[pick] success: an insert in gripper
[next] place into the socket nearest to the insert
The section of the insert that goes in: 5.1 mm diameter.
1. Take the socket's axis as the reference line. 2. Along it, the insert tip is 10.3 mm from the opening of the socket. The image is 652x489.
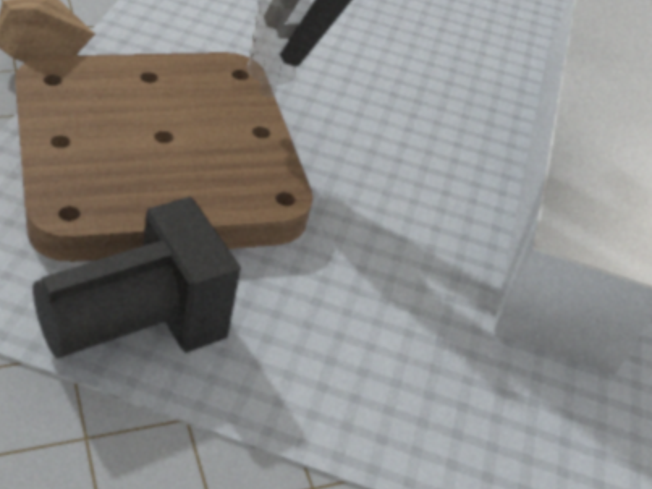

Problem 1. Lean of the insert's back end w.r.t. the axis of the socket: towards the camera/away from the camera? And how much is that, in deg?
towards, 1°
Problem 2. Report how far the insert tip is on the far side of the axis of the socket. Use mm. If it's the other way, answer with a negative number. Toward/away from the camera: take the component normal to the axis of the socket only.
+6
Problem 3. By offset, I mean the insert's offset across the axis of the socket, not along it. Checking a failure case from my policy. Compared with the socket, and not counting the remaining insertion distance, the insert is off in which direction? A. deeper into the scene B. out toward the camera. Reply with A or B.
A
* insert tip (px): x=267, y=92
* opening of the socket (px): x=261, y=132
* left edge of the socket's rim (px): x=251, y=130
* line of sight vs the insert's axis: 53°
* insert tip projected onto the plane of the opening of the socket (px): x=262, y=119
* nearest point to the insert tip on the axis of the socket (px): x=266, y=105
